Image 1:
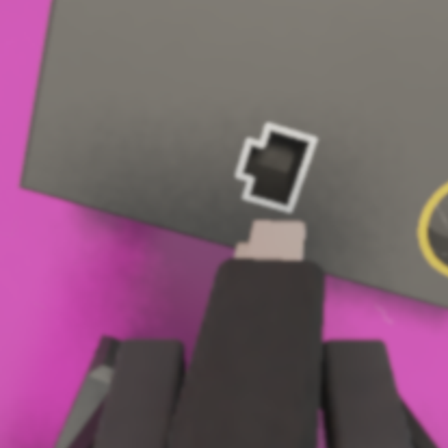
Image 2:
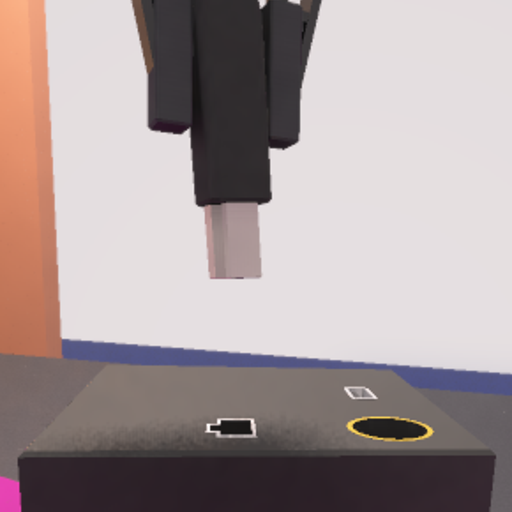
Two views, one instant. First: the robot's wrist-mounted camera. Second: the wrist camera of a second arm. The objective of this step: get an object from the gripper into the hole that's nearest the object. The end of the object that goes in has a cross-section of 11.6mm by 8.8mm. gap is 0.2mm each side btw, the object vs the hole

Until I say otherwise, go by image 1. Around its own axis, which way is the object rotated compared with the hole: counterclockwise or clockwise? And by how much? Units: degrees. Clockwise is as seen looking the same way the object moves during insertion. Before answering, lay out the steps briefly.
Across its tip, its midline runs from (246, 259) to (311, 262)
Matched to the hole, that would run from (247, 251) to (309, 270)
So it's rolled about 17° counterclockwise
Answer: Counterclockwise, 17°
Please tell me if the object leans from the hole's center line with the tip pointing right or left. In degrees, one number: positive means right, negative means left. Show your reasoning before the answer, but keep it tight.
Tip at (278, 261)
30 mm back along its center line: (260, 373)
If it were straight, that would be at (278, 386)
The difference has a component of 17.6 px left
At about 9.13 px/mm, that's 17.6 / 9.13 = 1.9 mm
Its back end leans asin(1.9 / 30) = 4° that way, so its tip points right
Answer: 4
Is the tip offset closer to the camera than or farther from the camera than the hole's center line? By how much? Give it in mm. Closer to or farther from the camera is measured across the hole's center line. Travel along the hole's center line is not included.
Closer, 0.1 mm
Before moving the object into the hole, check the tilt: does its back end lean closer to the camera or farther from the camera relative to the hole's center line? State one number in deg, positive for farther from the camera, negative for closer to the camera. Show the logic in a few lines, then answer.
Tip at (278, 261)
30 mm back along its center line: (260, 373)
If it were straight, that would be at (278, 386)
The difference has a component of 13.2 px closer to the camera
At about 7.54 px/mm, that's 13.2 / 7.54 = 1.8 mm
Its back end leans asin(1.8 / 30) = 3° that way, so its tip points farther from the camera
Answer: -3
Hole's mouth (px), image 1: (279, 168)
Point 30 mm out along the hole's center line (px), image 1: (278, 251)
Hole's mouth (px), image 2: (235, 427)
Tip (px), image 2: (237, 278)
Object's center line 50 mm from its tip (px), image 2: (221, 18)
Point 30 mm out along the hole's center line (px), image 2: (237, 292)
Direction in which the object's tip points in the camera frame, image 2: [0.03, 0.98, 0.21]
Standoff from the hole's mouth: 33.0 mm
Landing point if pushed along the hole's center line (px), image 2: (235, 427)
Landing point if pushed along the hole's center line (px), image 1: (279, 168)
